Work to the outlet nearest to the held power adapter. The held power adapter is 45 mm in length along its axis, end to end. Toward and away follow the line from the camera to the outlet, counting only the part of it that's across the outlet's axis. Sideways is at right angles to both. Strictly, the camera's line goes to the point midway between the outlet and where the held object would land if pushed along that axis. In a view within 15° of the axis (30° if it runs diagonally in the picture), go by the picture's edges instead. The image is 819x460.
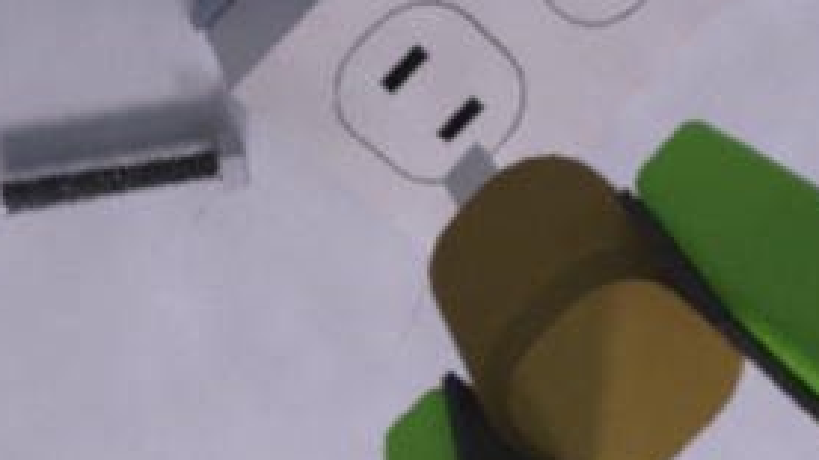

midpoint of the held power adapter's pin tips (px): x=497, y=192
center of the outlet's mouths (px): x=433, y=95
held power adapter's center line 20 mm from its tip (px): x=545, y=263
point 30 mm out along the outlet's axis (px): x=513, y=198
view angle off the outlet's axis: 32 degrees
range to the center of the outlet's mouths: 16.7 cm
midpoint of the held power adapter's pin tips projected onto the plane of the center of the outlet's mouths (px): x=428, y=101
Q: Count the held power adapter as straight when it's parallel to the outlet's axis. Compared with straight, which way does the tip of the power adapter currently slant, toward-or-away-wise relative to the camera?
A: Away from the camera
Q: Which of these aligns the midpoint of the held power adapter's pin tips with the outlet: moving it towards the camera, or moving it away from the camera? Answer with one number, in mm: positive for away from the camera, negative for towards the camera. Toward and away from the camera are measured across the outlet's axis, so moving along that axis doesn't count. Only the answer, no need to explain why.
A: -0.3
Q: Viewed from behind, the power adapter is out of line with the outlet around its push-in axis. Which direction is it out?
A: Counterclockwise
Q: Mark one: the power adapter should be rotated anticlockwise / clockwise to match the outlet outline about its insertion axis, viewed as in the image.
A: clockwise
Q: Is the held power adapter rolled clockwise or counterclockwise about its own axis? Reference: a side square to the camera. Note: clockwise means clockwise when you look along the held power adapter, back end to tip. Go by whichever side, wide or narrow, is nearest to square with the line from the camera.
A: counterclockwise
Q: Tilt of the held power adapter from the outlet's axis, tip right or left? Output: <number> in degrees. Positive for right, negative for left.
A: 2
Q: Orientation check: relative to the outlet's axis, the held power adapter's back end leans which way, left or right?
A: left
